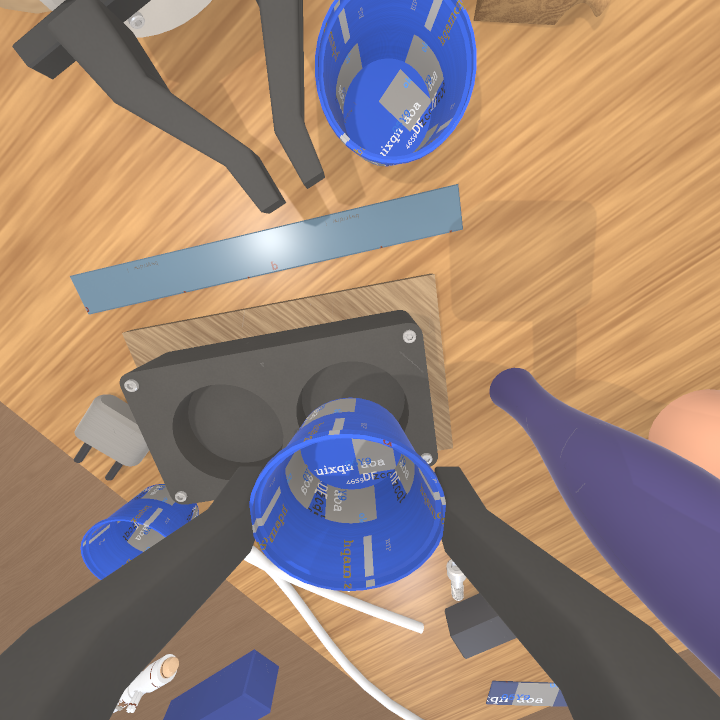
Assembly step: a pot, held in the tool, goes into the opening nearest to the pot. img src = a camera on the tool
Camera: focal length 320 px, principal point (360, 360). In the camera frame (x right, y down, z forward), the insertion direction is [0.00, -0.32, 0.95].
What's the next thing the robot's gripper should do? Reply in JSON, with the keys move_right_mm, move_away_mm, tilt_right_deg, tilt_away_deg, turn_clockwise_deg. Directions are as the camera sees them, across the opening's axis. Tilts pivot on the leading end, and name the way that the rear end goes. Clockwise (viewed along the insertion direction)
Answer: {"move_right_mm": 0.0, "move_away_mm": 0.0, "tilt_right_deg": 0, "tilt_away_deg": 0, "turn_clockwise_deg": 0}
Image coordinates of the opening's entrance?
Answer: (352, 414)
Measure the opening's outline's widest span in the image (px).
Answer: 112
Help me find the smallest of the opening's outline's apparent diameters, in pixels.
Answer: 100
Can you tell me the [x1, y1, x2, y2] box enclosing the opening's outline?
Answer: [296, 361, 408, 462]
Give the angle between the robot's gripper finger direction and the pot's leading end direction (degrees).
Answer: 0
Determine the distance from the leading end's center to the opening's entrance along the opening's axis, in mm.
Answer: 24
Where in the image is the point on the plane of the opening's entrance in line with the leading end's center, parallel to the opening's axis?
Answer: (352, 414)
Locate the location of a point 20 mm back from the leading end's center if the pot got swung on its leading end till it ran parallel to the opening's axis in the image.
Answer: (349, 483)
